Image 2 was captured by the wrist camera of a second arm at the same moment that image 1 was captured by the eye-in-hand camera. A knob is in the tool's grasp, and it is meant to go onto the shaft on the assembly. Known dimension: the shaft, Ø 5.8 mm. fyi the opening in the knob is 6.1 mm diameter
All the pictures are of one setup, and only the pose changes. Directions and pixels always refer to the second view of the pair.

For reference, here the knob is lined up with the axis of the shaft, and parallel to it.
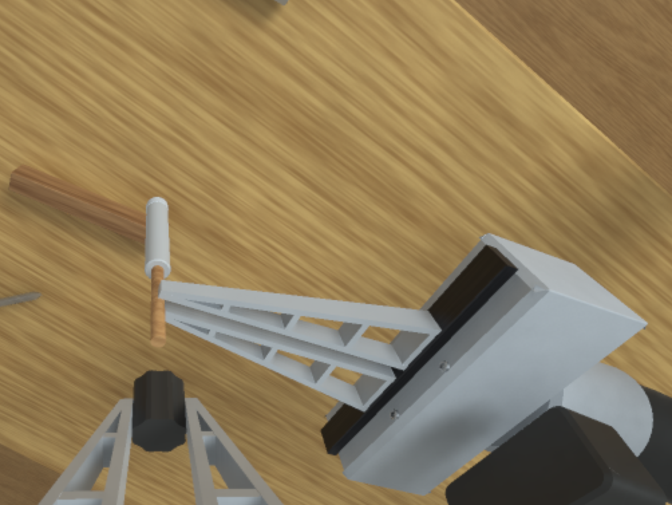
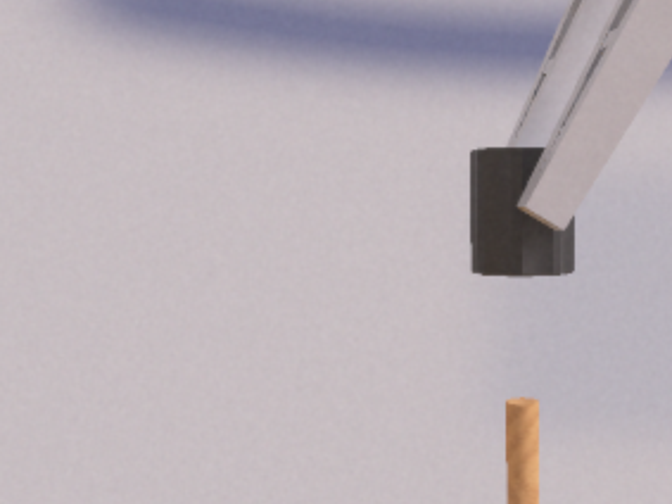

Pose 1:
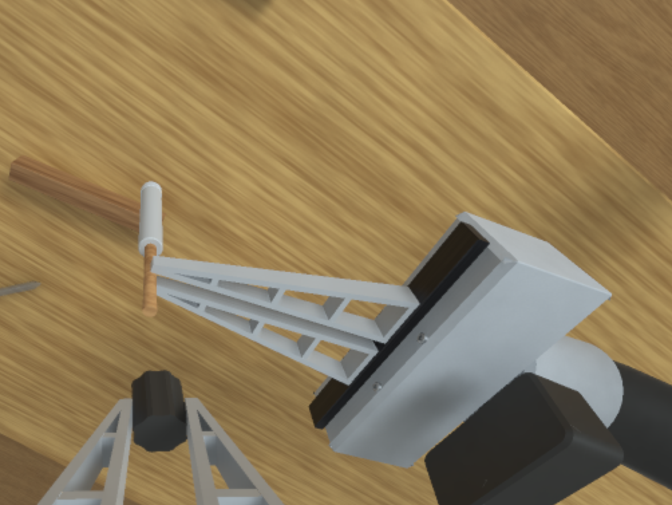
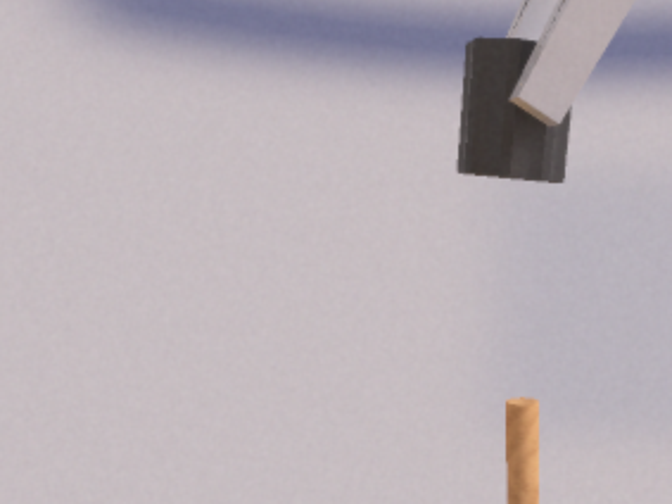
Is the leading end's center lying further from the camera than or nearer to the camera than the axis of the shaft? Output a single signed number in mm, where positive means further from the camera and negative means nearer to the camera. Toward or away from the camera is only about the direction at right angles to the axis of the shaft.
-3

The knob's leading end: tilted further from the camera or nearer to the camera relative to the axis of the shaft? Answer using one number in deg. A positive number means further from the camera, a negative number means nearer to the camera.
2

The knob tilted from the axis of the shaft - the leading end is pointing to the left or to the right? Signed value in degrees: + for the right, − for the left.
-5
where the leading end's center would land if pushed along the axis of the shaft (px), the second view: (511, 405)

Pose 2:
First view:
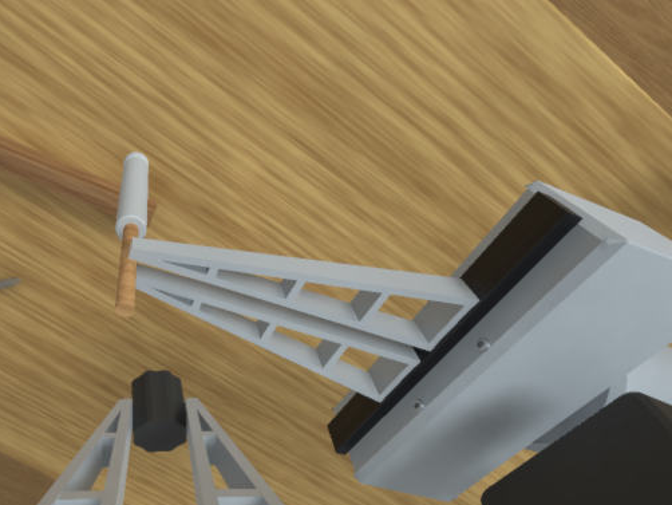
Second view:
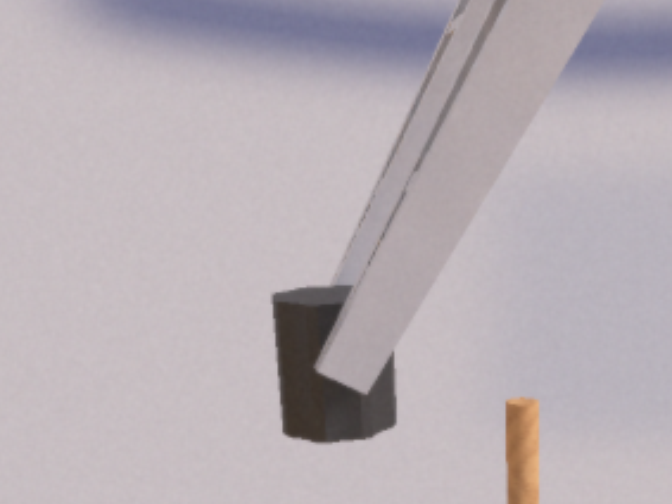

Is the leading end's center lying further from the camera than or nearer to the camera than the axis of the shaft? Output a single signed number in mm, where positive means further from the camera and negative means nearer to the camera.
-16

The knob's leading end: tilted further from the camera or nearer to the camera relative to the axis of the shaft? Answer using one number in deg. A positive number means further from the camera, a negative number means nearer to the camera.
4

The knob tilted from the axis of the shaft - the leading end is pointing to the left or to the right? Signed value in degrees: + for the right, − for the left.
1
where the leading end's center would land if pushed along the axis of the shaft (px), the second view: (340, 429)

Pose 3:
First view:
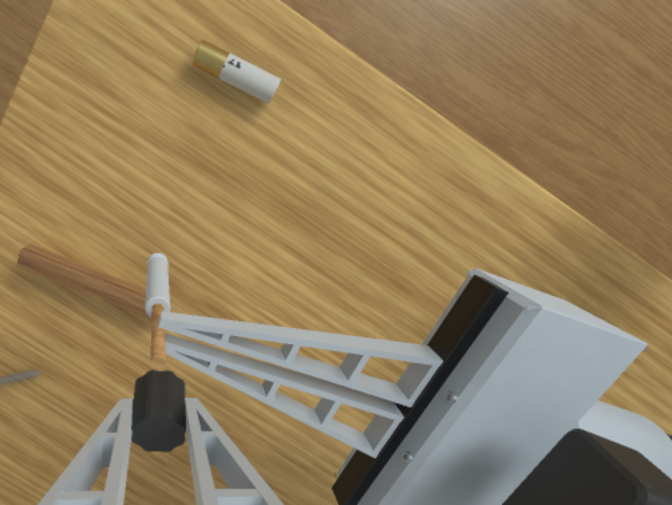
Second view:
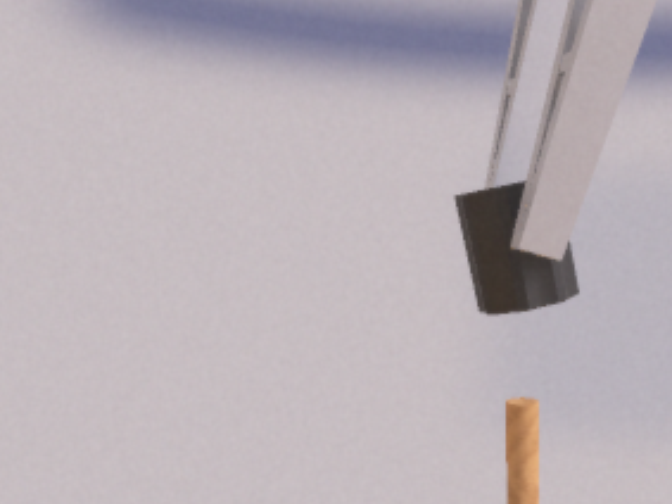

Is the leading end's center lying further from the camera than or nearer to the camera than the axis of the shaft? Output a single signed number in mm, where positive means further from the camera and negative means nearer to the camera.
0

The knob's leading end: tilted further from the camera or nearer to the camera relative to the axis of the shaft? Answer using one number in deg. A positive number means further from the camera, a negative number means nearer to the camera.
2

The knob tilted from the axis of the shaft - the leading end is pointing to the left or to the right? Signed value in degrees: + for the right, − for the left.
11
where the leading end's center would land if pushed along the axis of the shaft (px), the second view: (529, 401)

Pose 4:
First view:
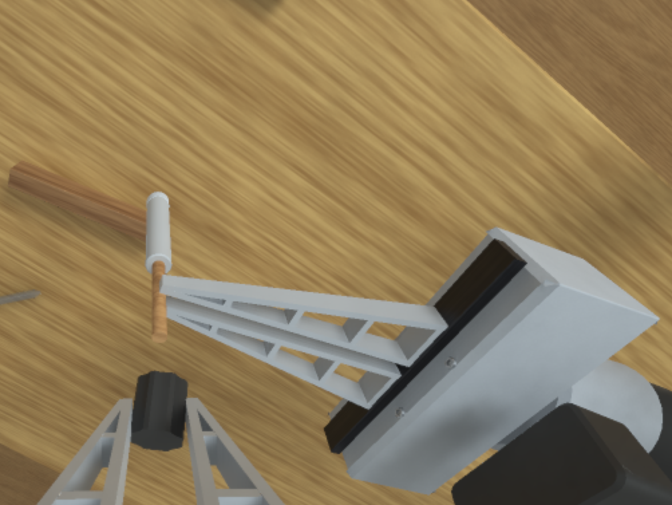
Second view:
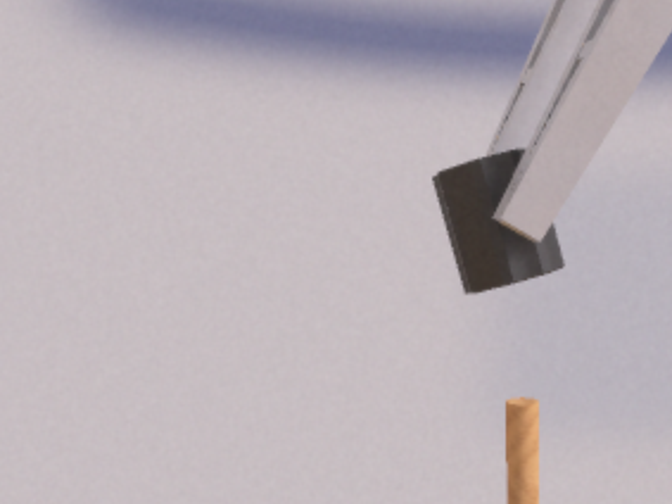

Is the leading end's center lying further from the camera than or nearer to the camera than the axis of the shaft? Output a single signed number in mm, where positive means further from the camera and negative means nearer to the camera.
-1

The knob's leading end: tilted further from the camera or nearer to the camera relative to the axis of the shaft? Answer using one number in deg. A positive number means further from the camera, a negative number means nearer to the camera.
-2

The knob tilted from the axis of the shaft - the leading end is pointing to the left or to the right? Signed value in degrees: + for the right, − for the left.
15
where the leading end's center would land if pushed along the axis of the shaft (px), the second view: (515, 403)
